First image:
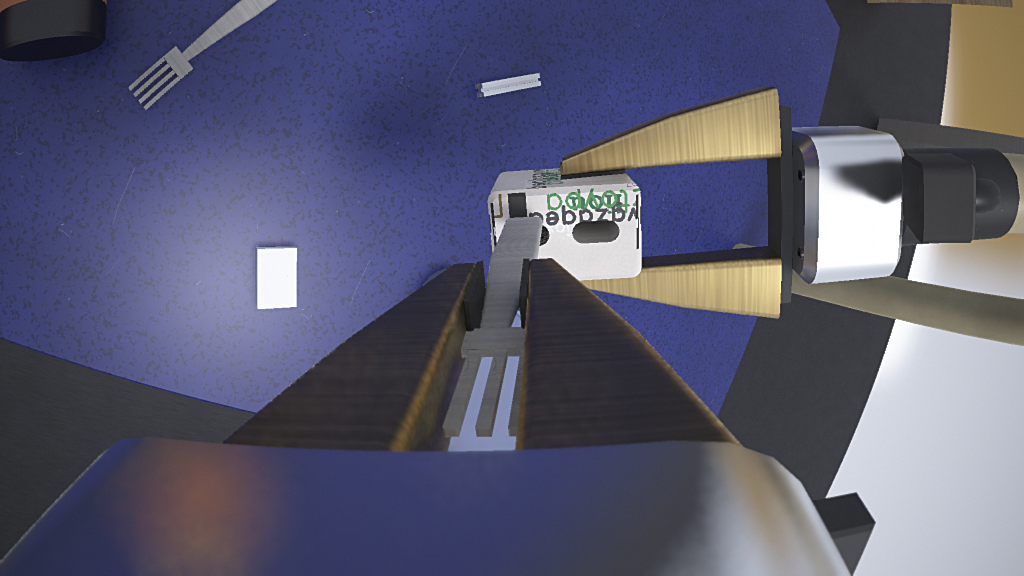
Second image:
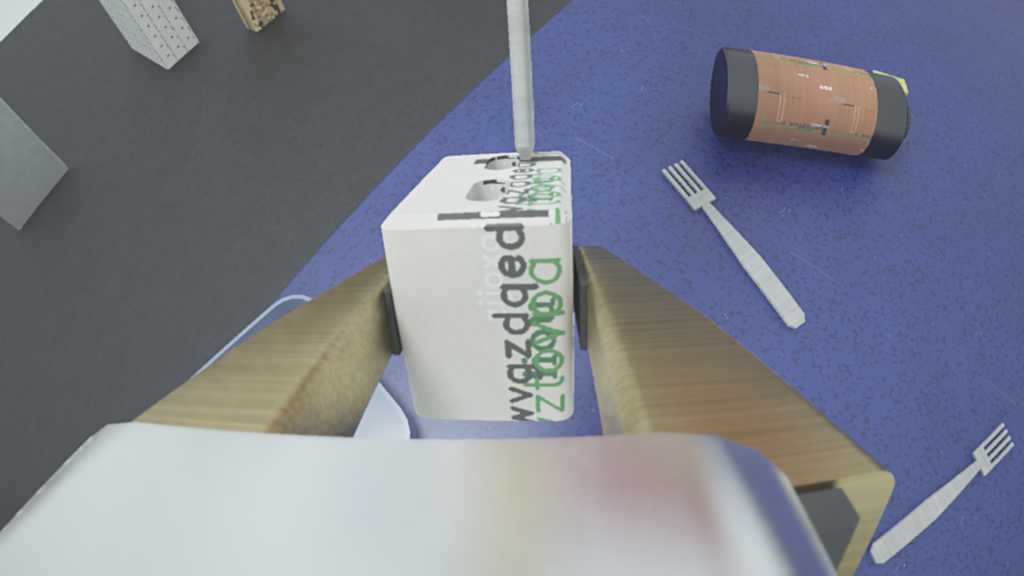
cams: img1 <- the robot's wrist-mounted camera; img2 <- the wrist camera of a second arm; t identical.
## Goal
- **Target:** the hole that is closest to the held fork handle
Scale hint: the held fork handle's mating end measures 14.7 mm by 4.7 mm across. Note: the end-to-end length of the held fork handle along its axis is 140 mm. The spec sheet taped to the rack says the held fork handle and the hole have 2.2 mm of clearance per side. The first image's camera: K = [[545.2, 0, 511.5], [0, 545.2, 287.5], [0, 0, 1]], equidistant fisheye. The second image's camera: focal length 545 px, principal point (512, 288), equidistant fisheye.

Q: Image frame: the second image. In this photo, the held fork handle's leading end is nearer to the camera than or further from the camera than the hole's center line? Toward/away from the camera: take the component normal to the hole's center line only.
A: nearer
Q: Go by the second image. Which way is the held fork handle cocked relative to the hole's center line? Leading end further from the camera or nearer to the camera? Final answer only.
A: nearer
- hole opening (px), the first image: (525, 235)
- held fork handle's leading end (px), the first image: (524, 220)
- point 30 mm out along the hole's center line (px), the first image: (523, 259)
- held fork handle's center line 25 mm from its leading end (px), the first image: (519, 237)
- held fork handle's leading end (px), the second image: (526, 157)
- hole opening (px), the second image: (502, 162)
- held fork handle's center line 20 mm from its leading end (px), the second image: (522, 85)
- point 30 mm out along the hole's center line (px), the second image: (495, 54)
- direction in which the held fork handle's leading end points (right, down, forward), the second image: [0.06, 0.91, 0.40]
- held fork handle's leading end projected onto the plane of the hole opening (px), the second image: (526, 161)
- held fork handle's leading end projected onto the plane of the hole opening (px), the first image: (524, 219)
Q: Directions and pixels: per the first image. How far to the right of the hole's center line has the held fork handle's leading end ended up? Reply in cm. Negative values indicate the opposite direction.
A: -0.04
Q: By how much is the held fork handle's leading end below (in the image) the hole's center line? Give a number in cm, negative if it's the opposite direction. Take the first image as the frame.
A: -0.67
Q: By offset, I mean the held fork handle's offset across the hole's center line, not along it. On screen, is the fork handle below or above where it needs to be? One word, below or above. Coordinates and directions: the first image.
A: above
